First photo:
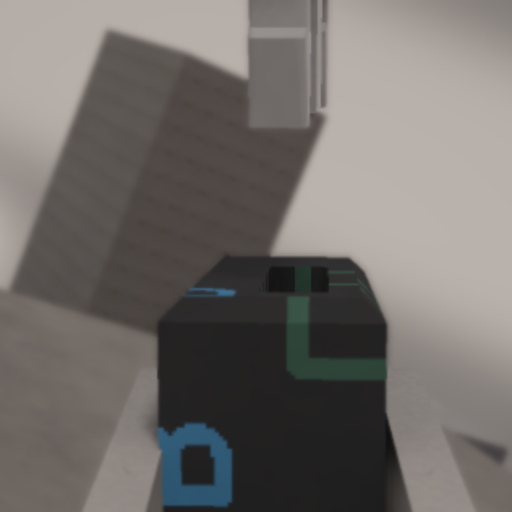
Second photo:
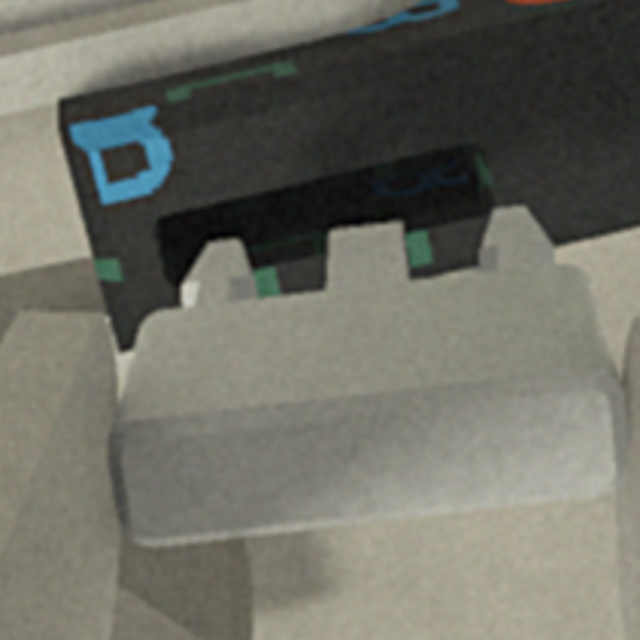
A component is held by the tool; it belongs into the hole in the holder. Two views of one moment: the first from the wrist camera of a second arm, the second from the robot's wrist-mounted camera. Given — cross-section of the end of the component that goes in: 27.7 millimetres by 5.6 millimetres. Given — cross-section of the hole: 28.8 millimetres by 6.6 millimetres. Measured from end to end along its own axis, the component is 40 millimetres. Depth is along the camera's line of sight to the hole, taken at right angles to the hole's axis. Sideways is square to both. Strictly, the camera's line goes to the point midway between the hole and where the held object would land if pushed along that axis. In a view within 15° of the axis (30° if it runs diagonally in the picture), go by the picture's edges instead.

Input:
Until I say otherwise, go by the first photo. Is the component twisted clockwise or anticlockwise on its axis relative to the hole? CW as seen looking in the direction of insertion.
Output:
Clockwise
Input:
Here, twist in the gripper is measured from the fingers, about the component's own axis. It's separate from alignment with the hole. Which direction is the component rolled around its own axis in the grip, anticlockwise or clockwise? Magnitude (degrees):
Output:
8° anticlockwise
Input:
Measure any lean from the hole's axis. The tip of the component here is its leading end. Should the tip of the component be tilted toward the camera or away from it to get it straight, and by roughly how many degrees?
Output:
Toward the camera, 7°
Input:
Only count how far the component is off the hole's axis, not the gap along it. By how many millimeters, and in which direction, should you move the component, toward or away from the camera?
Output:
1.9 mm toward the camera
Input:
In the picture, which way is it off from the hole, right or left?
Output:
left
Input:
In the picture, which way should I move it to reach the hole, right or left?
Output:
right
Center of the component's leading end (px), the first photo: [291, 115]
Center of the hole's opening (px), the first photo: [296, 278]
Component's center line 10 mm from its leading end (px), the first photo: [292, 14]
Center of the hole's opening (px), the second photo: [325, 215]
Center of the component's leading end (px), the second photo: [370, 258]
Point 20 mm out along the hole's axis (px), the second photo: [353, 285]
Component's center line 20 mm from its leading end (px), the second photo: [369, 349]
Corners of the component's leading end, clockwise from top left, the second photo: [205, 243], [527, 205], [534, 273], [216, 310]
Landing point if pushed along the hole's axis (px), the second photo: [345, 202]
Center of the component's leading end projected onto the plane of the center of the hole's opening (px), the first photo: [290, 276]
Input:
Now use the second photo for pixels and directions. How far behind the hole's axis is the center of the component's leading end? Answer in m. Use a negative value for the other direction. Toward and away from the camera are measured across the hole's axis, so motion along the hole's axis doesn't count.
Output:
-0.0004
